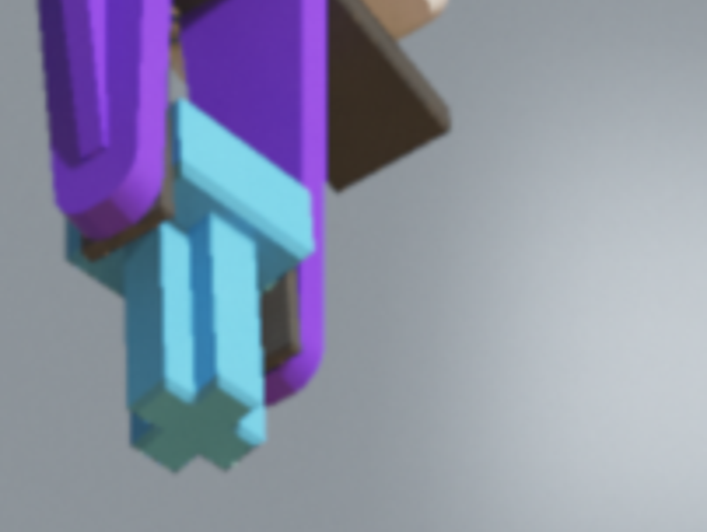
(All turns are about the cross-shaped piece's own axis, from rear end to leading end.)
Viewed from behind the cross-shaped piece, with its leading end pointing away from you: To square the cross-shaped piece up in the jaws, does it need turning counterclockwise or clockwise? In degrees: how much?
counterclockwise, 12.0°
